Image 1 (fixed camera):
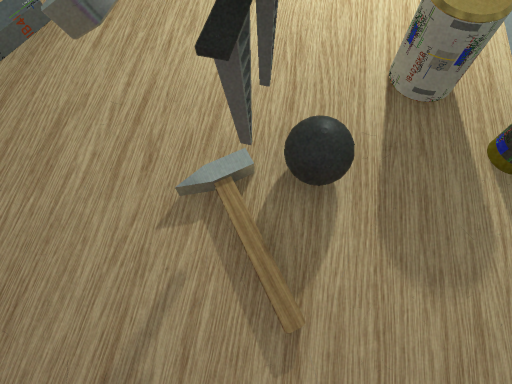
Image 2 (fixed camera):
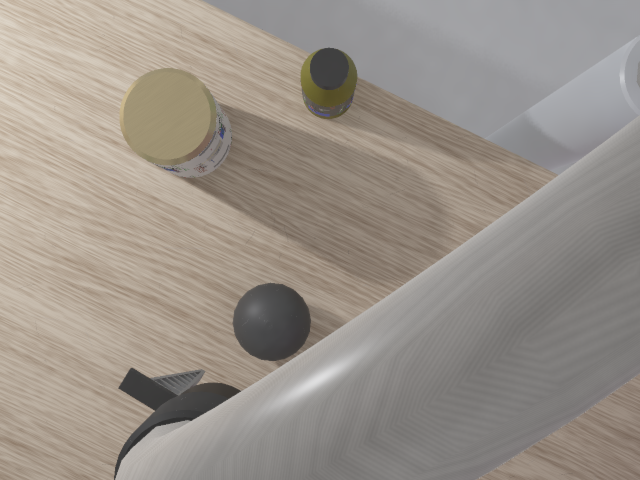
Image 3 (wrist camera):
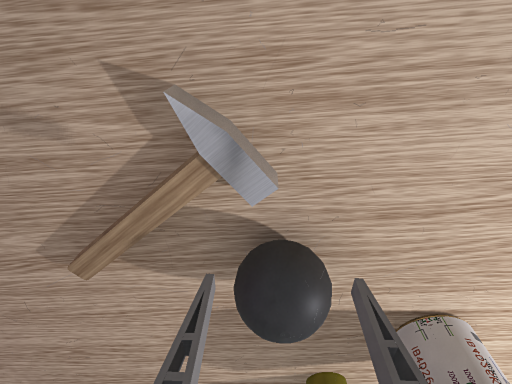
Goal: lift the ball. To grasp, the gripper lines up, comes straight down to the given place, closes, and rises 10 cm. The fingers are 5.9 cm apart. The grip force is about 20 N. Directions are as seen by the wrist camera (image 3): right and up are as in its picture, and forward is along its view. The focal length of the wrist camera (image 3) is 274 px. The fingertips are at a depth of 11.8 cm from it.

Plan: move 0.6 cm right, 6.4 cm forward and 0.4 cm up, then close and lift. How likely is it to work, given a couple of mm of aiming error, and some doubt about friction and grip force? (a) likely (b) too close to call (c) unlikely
c
